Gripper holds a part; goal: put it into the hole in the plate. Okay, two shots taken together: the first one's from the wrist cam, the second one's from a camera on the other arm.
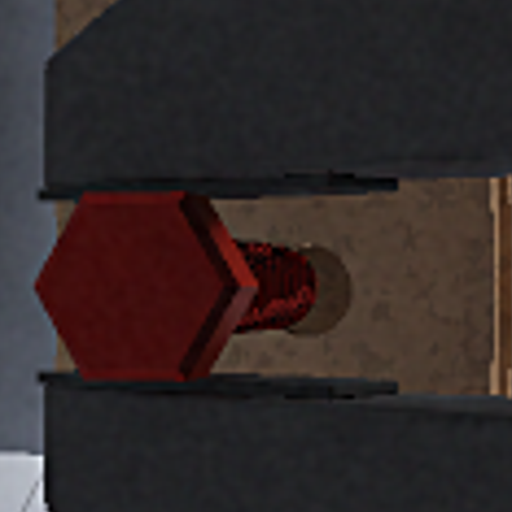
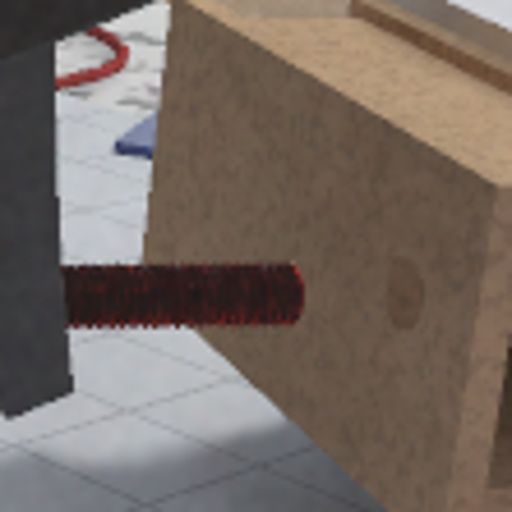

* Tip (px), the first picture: [278, 286]
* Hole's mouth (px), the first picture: [306, 290]
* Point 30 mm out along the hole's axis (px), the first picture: [213, 291]
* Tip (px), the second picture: [291, 294]
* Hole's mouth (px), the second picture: [403, 294]
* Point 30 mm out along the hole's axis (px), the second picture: [92, 297]
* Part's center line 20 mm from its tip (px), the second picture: [81, 296]
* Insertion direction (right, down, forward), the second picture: [0.98, 0.00, 0.21]
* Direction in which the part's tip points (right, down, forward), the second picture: [0.98, 0.00, 0.21]
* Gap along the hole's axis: 10.8 mm
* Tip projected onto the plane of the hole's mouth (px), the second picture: [402, 293]
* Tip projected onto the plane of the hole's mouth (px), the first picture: [306, 286]

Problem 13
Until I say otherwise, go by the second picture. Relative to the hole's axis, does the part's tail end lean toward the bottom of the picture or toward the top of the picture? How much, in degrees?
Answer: 0°

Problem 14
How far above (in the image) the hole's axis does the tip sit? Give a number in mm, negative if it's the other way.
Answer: 0.1
